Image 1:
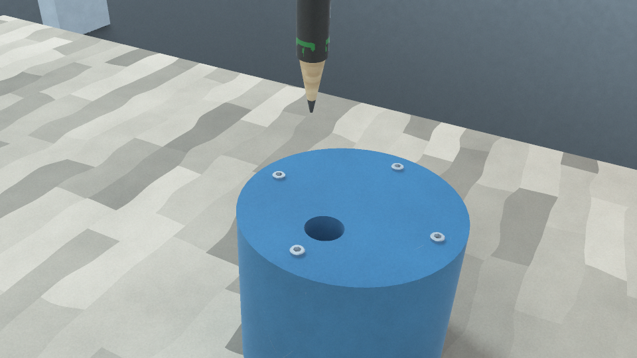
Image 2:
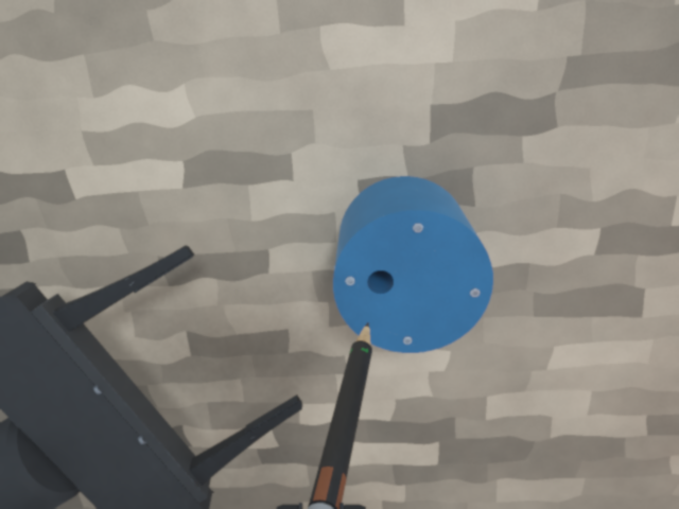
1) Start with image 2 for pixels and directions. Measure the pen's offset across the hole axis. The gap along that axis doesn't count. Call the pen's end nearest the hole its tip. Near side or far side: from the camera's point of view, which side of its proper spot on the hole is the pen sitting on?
Near side

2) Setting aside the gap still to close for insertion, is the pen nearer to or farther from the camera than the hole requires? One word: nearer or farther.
nearer

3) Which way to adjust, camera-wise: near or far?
Far.

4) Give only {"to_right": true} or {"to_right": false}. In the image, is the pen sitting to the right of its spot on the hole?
{"to_right": false}

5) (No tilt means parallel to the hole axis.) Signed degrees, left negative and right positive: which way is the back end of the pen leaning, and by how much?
-8°

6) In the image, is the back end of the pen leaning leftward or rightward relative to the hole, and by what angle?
Leftward, 8°

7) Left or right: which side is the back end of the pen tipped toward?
Left

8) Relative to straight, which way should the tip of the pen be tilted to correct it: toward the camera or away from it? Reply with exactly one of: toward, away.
away

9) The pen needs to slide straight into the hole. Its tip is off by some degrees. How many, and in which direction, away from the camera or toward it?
3 degrees, toward the camera.

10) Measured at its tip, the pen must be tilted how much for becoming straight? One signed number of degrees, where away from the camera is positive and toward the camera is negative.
+3°
